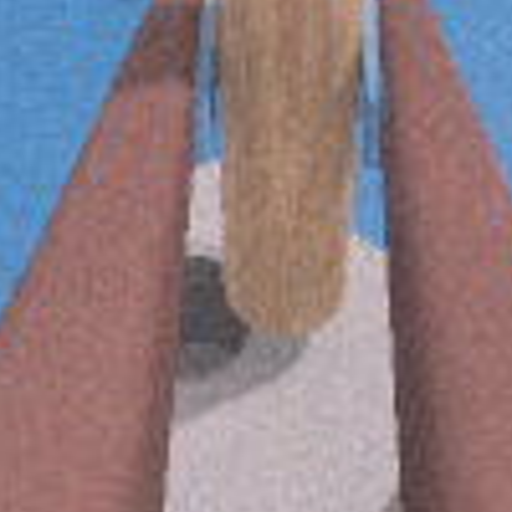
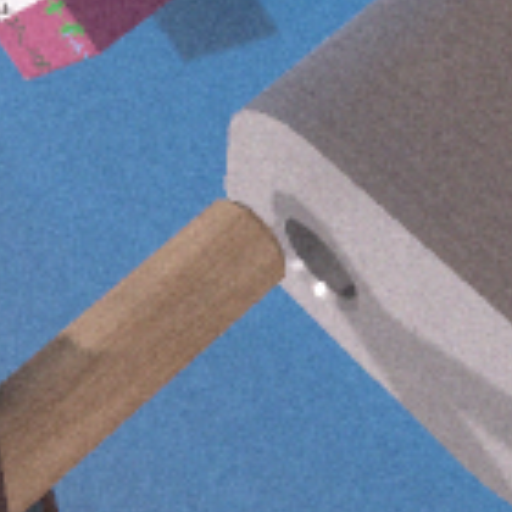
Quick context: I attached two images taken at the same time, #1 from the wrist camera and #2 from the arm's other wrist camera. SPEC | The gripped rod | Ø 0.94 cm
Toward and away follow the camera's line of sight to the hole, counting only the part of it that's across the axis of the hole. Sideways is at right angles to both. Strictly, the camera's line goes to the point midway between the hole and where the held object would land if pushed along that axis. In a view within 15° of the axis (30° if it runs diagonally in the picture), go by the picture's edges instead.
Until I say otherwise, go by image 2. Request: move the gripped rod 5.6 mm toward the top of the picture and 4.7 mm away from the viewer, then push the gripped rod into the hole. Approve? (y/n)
No. That move goes the wrong way. Move the gripped rod 5.6 mm toward the bottom of the picture and 4.7 mm away from the viewer. Then push it straight in.
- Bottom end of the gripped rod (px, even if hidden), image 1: [285, 284]
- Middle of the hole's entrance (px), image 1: [190, 310]
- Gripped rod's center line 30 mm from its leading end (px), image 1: [288, 76]
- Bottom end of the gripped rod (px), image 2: [257, 232]
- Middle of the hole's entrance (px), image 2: [314, 263]
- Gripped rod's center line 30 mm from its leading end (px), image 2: [17, 441]
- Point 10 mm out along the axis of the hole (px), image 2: [242, 328]
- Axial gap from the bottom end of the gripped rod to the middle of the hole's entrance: 4.2 mm
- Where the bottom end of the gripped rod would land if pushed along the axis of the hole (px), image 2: [287, 205]
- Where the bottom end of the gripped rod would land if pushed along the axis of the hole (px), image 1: [284, 308]
